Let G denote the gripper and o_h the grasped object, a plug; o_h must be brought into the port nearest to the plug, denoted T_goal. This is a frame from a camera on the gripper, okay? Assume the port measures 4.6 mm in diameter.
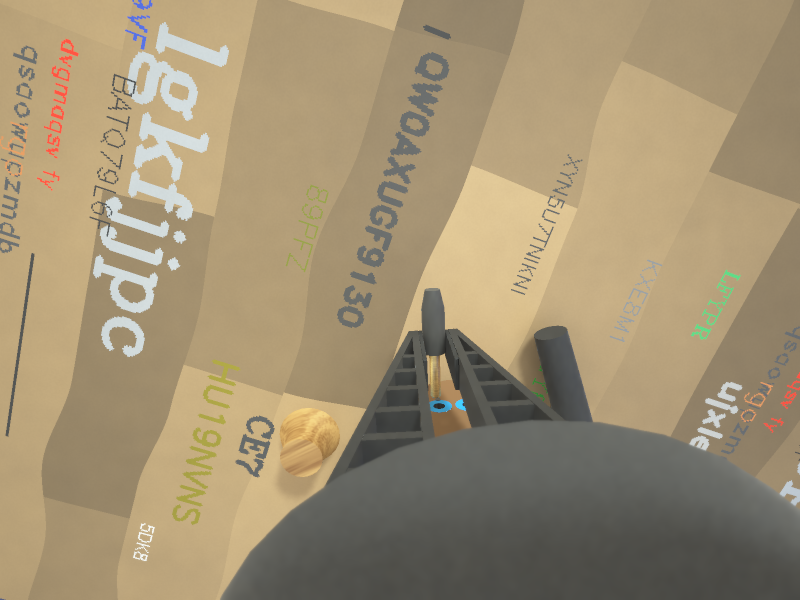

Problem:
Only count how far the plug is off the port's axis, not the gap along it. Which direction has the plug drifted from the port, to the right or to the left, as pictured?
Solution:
It has drifted to the left.
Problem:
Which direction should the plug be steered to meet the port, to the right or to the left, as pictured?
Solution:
It should be steered to the right.
